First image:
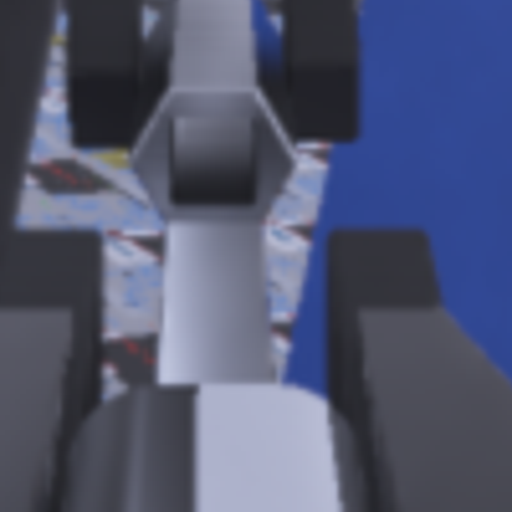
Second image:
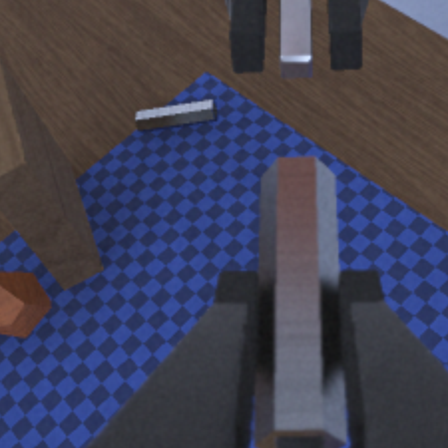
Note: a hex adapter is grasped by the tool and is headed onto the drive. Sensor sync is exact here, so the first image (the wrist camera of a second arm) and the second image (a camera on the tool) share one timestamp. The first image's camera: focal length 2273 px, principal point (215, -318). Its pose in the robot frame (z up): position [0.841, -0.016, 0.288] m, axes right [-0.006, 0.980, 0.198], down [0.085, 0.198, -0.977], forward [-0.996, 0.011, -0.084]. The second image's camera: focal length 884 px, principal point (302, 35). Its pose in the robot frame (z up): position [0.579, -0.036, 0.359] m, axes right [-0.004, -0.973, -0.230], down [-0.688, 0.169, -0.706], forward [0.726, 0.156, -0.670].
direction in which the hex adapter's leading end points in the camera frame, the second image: [-0.01, -0.71, 0.70]
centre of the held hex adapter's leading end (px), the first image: (213, 162)
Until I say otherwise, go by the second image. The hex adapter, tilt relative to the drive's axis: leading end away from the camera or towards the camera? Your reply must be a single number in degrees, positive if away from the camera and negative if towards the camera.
0
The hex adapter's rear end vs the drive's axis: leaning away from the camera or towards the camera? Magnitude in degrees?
0°
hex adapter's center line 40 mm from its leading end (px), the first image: (213, 49)
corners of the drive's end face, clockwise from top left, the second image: (282, 61), (309, 60), (310, 78), (283, 79)
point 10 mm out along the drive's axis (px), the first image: (215, 221)
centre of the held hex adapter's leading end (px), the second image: (297, 175)
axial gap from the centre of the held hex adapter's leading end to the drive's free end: 25 mm
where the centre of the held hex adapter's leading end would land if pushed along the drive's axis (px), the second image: (297, 69)
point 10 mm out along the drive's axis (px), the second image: (296, 109)
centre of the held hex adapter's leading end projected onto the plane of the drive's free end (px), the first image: (213, 265)
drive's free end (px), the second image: (296, 69)
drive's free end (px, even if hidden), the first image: (215, 267)
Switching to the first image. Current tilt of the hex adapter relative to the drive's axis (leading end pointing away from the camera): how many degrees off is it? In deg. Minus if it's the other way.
0
